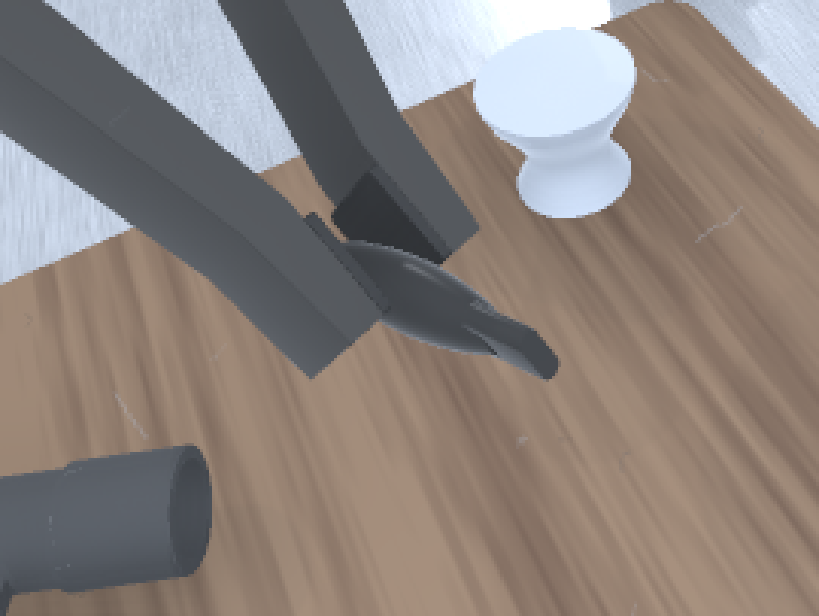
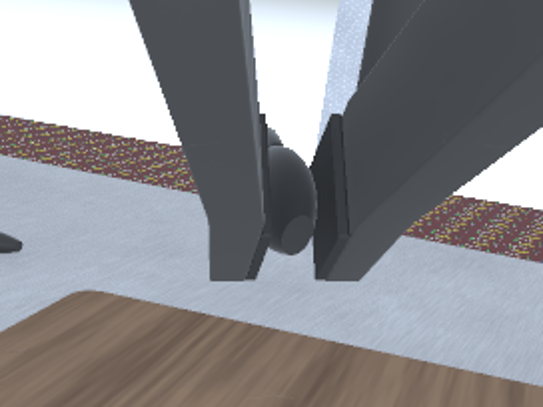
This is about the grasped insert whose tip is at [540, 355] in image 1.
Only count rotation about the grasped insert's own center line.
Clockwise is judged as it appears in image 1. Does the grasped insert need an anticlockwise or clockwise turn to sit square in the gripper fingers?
Clockwise
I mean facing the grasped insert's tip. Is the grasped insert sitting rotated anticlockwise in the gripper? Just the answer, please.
Yes
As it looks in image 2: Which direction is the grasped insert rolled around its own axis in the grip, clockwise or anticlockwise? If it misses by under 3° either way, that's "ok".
Clockwise
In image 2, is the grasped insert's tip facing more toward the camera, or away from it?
Away
